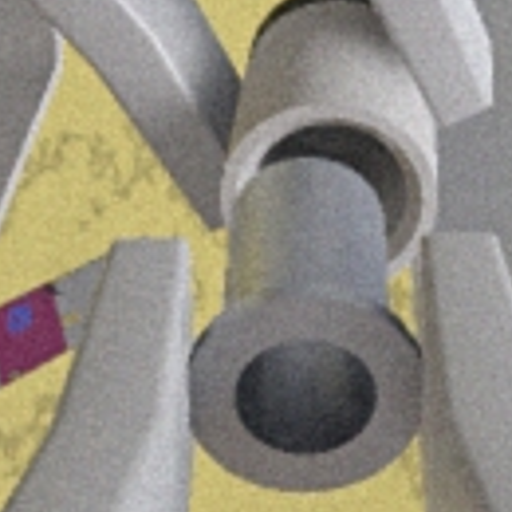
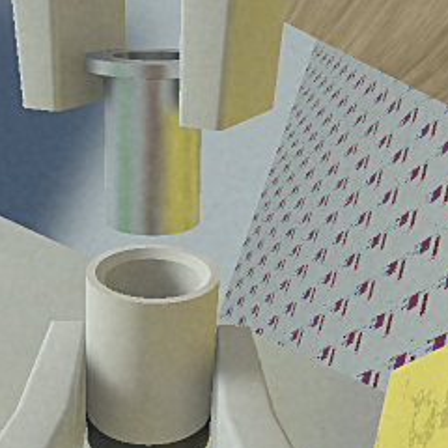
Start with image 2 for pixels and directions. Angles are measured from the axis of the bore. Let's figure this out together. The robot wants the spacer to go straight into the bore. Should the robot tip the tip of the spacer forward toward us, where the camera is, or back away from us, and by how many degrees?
Back away from us, 4 degrees.
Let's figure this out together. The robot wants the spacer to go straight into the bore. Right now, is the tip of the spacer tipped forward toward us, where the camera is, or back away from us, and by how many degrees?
Forward toward us, 4 degrees.
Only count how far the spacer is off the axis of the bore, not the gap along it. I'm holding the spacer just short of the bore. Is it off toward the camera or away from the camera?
It's off toward the camera.
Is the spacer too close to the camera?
Yes.
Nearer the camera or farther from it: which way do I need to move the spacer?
Farther from it.
